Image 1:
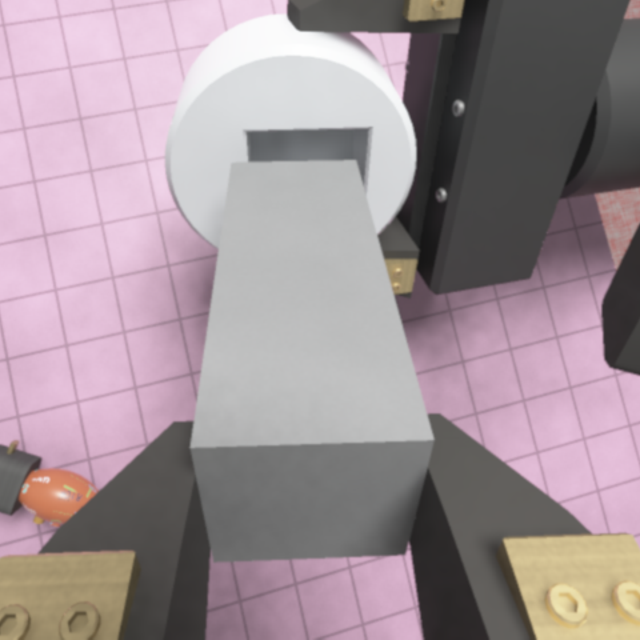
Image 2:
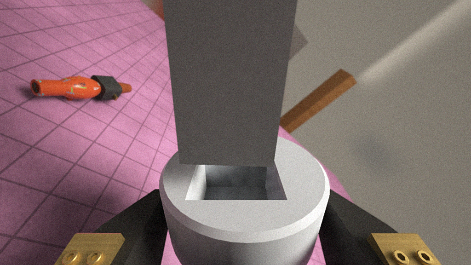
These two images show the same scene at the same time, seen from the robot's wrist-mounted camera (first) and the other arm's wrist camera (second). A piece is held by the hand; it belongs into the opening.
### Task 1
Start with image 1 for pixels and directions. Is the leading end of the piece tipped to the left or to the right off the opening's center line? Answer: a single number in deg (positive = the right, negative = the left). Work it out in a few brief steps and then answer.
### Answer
Leading end at (294,214)
50 mm back along its center line: (300,320)
If it were straight, that would be at (304,325)
The difference has a component of 3.8 px to the left
At about 4.0 px/mm, that's 3.8 / 4.0 = 1.0 mm
Its tail end leans asin(1.0 / 50) = 1° that way, so its leading end points to the right
Final answer: 1
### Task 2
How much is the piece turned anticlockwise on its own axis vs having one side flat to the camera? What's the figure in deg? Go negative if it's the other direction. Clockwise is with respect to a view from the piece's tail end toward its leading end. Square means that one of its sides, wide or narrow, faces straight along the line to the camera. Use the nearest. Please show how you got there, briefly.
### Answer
Across its leading end, its midline runs from (235,215) to (352,213)
Square to the camera, that would run from (235,217) to (352,211)
So it's rolled about 3° clockwise
Final answer: -3
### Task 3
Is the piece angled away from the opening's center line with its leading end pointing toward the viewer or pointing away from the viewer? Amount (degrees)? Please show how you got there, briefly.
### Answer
If it were straight, the piece would be seen about 34° from end-on
It's seen about 32° from end-on
Its tail end leans 34 - 32 = 2° toward the viewer, so its leading end points away from the viewer
Final answer: away, 2 deg
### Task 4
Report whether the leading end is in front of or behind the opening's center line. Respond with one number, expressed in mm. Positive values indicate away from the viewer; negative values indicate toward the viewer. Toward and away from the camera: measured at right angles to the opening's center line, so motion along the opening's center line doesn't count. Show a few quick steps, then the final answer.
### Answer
Image 1: leading end at (294,214), opening at (307,185)
Image 2: leading end at (228,143), opening at (236,168)
Let g be the gap along the axis, d the offset away from image 1's camera, and s the offset to the right in image 1
s ≈ -5.5 mm
In image 1 it looks 8.7 mm out along the axis: 0.52 g + 0.86 d + 0.03 s = 8.7
In image 2 it looks 12.3 mm out along the axis: 0.8 g - 0.06 d - 0.6 s = 12.3
Solving: g = 11.5 mm, d = 3.4 mm
Final answer: 3.4
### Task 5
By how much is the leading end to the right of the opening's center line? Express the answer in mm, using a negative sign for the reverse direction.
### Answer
-5.5
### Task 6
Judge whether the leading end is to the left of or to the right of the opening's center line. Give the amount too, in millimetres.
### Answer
left, 5.5 mm
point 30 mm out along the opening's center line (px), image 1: (314,238)
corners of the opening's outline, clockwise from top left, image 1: (246,133), (369,129), (360,230), (252,234)
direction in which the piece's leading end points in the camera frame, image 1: [-0.03, -0.59, 0.81]
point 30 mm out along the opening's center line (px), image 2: (236,111)
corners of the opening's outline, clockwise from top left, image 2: (203,148), (268,148), (284,198), (188,198)
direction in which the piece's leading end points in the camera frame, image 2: [-0.04, 0.91, 0.41]
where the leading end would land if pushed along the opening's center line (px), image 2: (228,162)
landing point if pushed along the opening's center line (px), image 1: (292,195)
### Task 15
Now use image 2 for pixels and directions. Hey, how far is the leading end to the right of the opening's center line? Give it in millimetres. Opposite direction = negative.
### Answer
-3.8
